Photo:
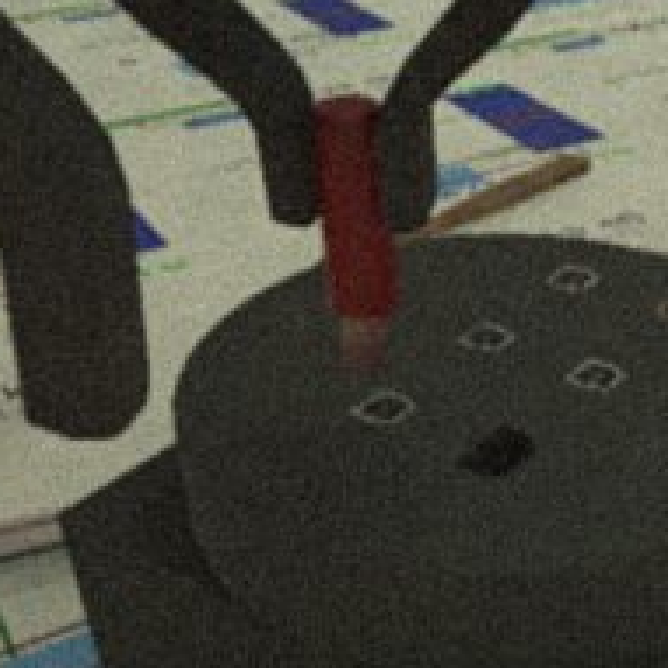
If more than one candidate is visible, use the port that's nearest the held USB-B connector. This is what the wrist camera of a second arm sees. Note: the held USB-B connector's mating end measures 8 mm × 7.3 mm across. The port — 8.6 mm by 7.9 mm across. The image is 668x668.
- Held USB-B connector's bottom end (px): (371, 362)
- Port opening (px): (386, 407)
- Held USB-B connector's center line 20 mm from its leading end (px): (361, 264)
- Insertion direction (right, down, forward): [0.01, 0.81, 0.58]
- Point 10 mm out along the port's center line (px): (382, 362)
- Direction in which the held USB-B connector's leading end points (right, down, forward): [0.01, 0.81, 0.58]
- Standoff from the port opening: 11.6 mm
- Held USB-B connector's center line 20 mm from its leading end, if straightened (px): (361, 264)
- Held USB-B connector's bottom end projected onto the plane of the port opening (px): (376, 414)
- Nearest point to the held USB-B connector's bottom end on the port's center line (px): (381, 355)
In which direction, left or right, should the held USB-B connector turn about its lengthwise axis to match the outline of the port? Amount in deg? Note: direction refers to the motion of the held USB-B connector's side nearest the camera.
Unclear from this view: probably between 57° left and 20° left. I'd look again from closer, or from another side.
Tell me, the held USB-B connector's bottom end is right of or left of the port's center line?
Left
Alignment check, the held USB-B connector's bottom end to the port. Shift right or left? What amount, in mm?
2.0 mm right
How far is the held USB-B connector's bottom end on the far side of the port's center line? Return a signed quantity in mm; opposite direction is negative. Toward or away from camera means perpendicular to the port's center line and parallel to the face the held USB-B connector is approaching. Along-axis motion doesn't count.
-2.2
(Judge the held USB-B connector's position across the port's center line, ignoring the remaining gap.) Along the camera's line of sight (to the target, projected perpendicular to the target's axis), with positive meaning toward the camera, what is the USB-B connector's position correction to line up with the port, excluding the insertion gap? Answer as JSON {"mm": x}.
{"mm": -2.2}
